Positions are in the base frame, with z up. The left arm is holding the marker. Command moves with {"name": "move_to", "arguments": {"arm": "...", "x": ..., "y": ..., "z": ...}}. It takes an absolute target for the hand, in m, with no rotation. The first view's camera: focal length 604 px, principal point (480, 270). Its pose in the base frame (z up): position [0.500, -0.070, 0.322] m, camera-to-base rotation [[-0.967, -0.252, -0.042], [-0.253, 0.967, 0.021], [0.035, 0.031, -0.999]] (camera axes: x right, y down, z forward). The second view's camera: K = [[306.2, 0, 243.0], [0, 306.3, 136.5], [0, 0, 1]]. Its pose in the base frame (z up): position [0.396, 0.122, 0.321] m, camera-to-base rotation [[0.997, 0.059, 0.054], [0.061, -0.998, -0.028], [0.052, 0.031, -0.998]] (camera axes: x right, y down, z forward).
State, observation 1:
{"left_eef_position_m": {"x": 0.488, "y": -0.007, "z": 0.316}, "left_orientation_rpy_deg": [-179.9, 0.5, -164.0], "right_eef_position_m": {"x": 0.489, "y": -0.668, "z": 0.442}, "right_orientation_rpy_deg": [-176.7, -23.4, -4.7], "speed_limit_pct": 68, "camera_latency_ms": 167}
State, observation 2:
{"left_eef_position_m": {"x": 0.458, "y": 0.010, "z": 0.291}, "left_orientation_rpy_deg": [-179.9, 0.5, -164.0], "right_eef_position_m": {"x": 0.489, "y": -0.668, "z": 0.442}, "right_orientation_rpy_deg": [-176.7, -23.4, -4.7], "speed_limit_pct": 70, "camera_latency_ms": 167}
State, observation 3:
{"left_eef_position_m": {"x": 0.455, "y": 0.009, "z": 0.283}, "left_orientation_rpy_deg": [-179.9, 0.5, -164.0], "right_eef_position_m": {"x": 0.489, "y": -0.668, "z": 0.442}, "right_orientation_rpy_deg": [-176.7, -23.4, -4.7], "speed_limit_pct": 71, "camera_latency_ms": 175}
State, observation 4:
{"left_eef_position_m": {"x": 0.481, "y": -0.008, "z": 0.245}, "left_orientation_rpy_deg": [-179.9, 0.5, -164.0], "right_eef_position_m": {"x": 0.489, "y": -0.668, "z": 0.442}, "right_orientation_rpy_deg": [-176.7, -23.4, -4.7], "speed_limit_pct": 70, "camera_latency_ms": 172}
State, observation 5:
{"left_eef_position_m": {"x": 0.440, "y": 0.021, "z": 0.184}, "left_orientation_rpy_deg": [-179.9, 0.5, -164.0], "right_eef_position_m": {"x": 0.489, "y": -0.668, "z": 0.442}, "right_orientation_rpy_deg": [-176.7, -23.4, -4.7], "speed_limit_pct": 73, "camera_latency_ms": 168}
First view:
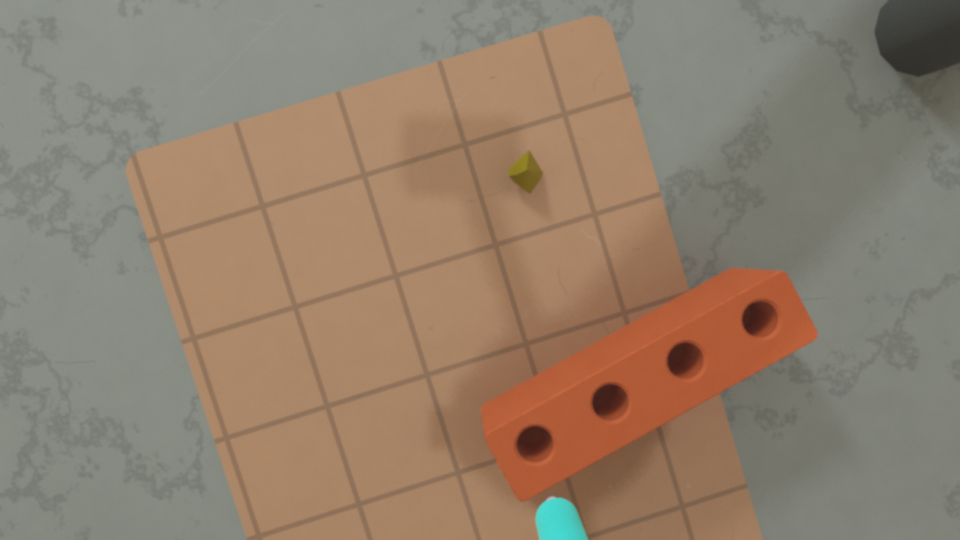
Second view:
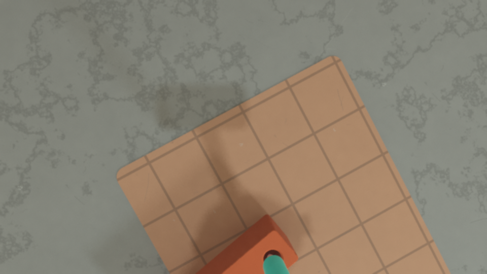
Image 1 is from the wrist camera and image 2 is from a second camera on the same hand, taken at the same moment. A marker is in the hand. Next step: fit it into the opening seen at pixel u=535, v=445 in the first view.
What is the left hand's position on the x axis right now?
0.440 m

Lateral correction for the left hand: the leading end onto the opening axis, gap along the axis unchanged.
{"name": "move_to", "arguments": {"arm": "left", "x": 0.447, "y": 0.008, "z": 0.184}}

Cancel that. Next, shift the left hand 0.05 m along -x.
{"name": "move_to", "arguments": {"arm": "left", "x": 0.390, "y": 0.021, "z": 0.184}}
